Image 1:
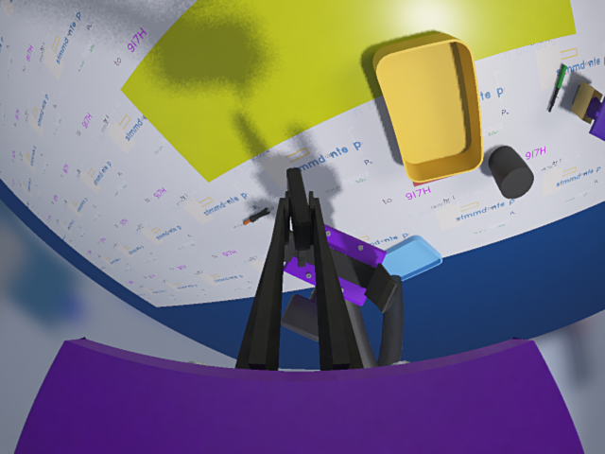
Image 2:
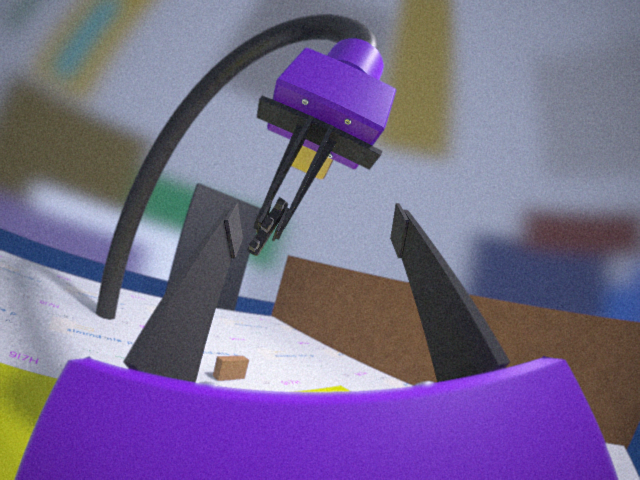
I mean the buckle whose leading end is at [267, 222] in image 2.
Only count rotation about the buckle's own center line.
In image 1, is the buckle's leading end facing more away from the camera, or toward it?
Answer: away

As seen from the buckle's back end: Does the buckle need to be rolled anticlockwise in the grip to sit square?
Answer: no
